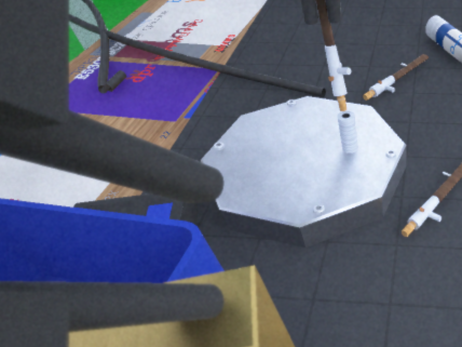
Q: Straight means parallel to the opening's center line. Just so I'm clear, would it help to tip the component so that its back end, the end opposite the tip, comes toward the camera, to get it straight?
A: Yes

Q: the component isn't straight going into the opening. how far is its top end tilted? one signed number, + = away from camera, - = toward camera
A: +15°

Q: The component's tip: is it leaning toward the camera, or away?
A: toward

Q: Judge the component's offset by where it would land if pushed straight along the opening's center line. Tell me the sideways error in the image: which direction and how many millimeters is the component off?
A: Left, 0.8 mm

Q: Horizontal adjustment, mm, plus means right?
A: 0.8 mm

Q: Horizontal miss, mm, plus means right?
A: -0.8 mm

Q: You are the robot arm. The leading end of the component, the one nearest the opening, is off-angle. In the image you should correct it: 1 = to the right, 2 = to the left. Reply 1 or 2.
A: 2

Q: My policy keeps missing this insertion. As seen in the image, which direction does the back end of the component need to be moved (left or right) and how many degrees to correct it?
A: Right, 4 degrees

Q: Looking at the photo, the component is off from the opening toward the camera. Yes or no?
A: No

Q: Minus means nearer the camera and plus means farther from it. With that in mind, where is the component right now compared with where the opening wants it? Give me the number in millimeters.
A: +3.7 mm

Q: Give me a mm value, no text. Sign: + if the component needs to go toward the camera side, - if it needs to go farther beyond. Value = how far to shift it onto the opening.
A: 3.7
